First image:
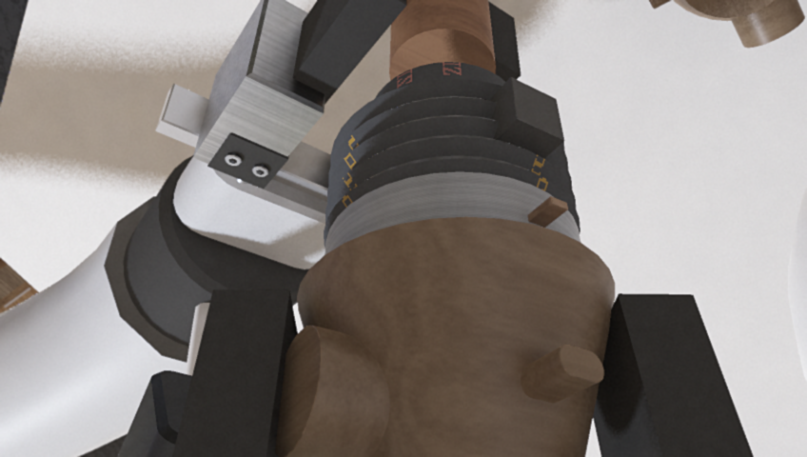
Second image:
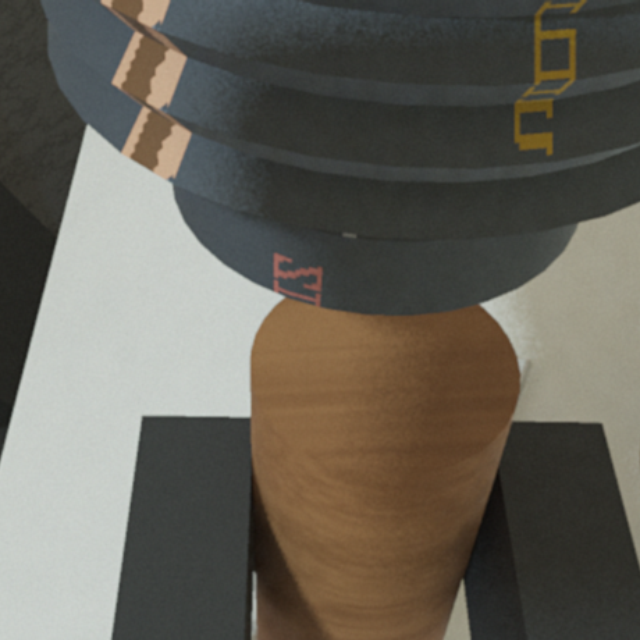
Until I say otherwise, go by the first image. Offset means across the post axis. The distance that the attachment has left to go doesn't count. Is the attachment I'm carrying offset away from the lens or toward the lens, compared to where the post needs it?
It's offset toward the lens.
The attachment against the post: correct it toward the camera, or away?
away
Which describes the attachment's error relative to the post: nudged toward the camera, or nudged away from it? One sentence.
It's nudged toward the camera.
